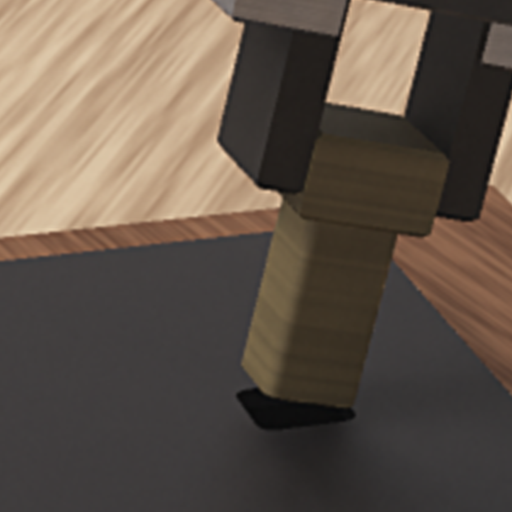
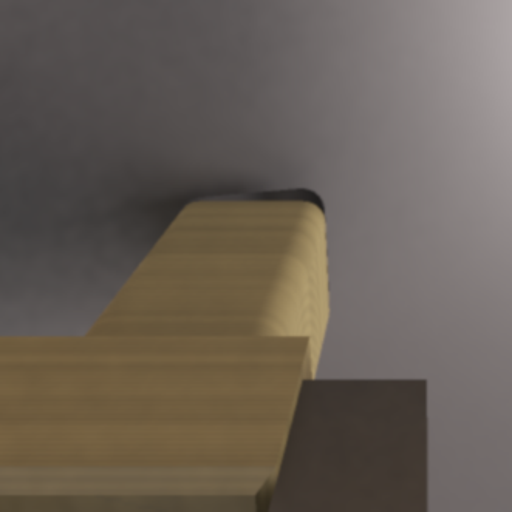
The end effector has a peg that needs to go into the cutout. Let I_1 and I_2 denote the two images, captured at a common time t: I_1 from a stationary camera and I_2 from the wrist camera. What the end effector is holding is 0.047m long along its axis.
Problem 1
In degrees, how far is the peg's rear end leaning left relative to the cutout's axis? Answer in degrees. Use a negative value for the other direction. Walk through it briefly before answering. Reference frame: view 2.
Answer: Leading end at (256, 265)
30 mm back along its center line: (176, 439)
If it were straight, that would be at (275, 419)
The difference has a component of 101.6 px left
At about 13.01 px/mm, that's 101.6 / 13.01 = 7.8 mm
Its rear end leans asin(7.8 / 30) = 15° that way, so its leading end points right
Final answer: +15
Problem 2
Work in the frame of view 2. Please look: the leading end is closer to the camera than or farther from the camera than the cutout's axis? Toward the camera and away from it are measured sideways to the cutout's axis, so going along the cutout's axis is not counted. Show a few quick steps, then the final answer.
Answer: View 2: leading end at (256, 265), cutout at (255, 260)
View 1: leading end at (297, 386), cutout at (295, 405)
Let g be the gap along the axis, d the offset away from view 2's camera, and s the offset to the right in view 2
s ≈ 0.1 mm
In view 2 it looks 0.7 mm out along the axis: 0.41 g + 0.91 d = 0.7
In view 1 it looks 3.2 mm out along the axis: 0.91 g + 0.39 d - 0.14 s = 3.2
Solving: g = 4.0 mm, d = -1.0 mm
Final answer: closer
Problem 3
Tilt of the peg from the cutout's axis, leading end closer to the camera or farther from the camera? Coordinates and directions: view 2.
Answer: closer
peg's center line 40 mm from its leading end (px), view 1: (352, 165)
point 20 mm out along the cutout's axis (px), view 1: (295, 297)
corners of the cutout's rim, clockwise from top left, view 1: (231, 390), (328, 378), (360, 419), (261, 432)
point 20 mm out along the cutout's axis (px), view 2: (265, 342)
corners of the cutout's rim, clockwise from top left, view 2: (172, 199), (323, 185), (329, 314), (187, 334)
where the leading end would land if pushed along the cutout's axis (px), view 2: (254, 252)
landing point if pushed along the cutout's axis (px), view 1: (297, 407)
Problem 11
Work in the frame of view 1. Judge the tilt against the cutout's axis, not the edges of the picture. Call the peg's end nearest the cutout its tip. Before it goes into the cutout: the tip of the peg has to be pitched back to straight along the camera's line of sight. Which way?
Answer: Away from the lens
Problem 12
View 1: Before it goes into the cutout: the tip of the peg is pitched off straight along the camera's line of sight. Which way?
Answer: Toward the lens
